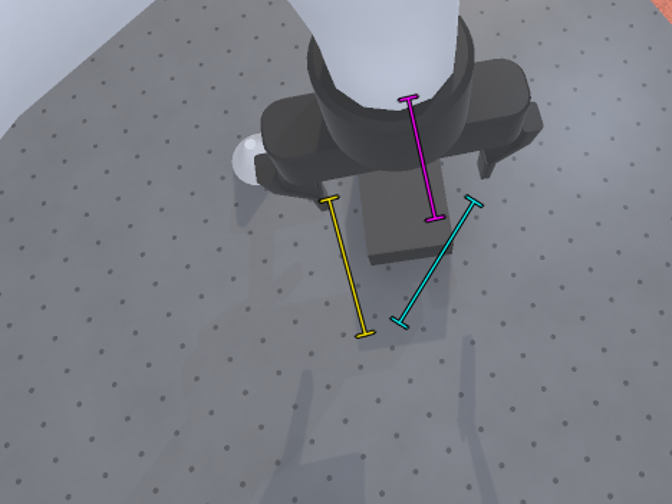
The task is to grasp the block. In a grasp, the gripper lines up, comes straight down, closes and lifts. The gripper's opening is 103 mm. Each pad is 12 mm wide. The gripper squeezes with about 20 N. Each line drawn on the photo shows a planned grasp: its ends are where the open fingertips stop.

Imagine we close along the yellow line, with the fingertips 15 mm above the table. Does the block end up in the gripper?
No.
